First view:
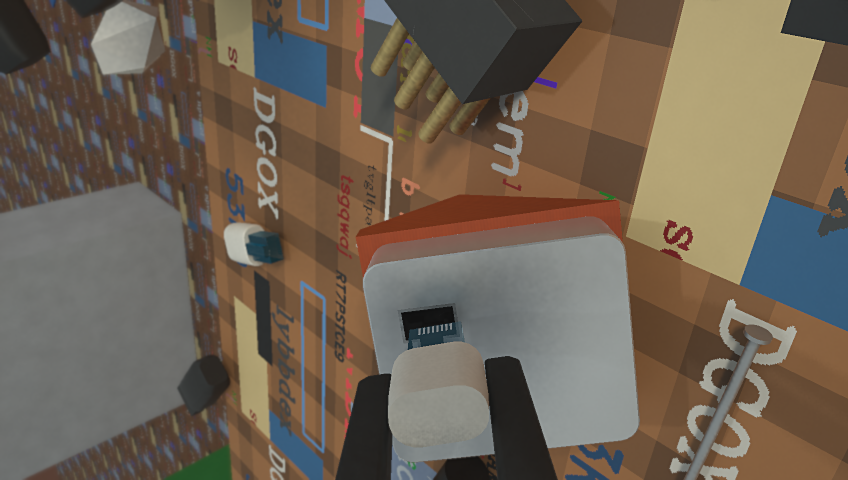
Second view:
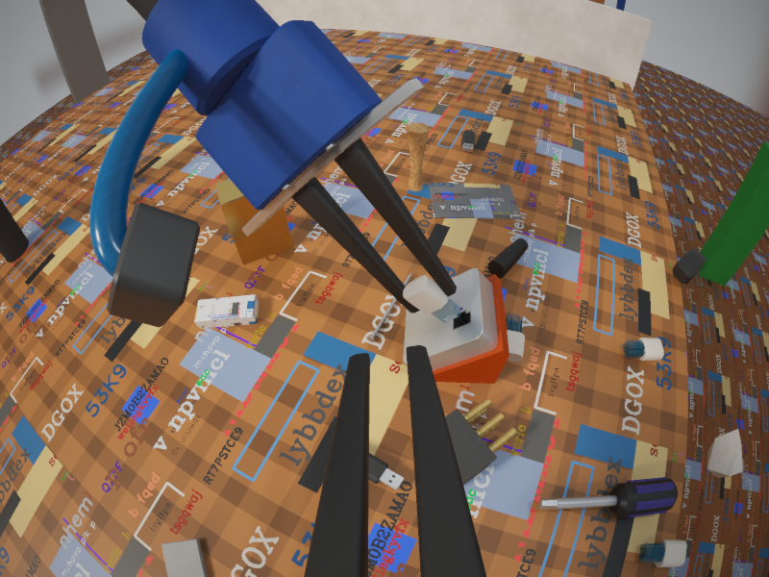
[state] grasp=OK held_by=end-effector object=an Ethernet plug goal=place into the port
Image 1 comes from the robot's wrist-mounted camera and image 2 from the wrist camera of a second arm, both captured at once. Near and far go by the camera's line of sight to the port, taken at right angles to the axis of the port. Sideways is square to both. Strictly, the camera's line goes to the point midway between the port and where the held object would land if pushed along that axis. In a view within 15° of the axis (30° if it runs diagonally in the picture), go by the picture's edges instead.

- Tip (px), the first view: (437, 338)
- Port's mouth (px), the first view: (428, 323)
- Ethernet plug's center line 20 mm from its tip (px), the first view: (438, 381)
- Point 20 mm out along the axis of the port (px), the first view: (424, 360)
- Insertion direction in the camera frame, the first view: [0.06, -0.26, 0.96]
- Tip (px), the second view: (452, 315)
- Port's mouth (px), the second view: (462, 320)
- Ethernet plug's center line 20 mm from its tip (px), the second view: (430, 298)
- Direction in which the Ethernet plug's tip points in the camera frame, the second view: [0.72, 0.51, 0.47]
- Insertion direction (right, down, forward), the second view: [0.70, 0.51, 0.50]
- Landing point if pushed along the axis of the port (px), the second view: (459, 320)
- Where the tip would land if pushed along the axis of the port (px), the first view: (438, 327)
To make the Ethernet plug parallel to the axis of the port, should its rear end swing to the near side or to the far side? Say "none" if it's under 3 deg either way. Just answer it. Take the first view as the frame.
none
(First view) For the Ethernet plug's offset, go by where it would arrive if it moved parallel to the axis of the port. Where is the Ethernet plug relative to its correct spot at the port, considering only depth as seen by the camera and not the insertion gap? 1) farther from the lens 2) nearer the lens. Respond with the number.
1
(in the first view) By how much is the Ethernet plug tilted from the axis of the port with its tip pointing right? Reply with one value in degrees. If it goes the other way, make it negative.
-2
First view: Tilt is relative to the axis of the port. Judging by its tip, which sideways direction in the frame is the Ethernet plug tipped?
Left
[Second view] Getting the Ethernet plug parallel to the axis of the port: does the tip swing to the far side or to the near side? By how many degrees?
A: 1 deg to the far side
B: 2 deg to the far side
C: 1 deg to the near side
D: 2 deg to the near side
B
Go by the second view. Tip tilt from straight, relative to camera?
2° toward the camera.
